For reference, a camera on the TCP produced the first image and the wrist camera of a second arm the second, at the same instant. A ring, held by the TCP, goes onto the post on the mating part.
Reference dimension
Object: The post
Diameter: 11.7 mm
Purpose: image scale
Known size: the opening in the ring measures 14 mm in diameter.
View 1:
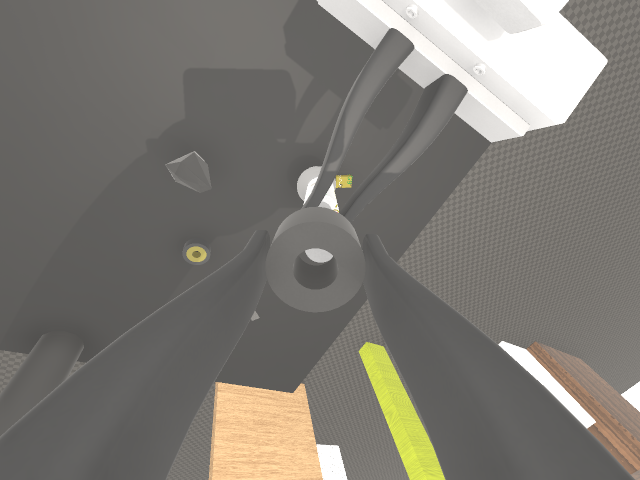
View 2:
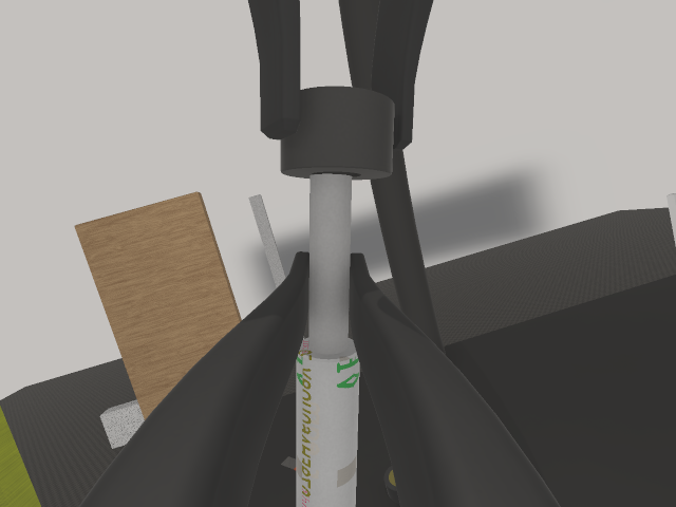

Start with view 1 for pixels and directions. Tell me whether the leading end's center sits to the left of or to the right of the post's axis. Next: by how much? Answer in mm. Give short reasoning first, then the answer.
Leading end at (316, 247), post at (320, 247)
Gap along the axis ≈ 0.6 mm
Pushed straight on, it lands at (316, 247)
Its miss has a component of 4.6 px to the left
Scale that way ≈ 2.74 px/mm
Offset = 4.6 / 2.74 = 1.7 mm
So: Left, 1.7 mm

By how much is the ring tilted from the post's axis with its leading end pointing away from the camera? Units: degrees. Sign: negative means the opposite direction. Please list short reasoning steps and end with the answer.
If it were straight, the ring would be seen about 22° from end-on
It's seen about 22° from end-on
Its rear end leans 22 - 22 = 0°
So: 0
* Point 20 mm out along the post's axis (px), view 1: (320, 272)
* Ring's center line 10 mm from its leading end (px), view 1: (315, 259)
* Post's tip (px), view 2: (331, 176)
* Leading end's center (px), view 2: (336, 174)
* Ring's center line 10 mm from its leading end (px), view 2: (337, 137)
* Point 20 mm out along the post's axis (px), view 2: (332, 100)
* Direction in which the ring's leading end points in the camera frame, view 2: [-0.02, 0.99, 0.13]
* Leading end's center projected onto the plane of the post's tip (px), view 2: (336, 176)
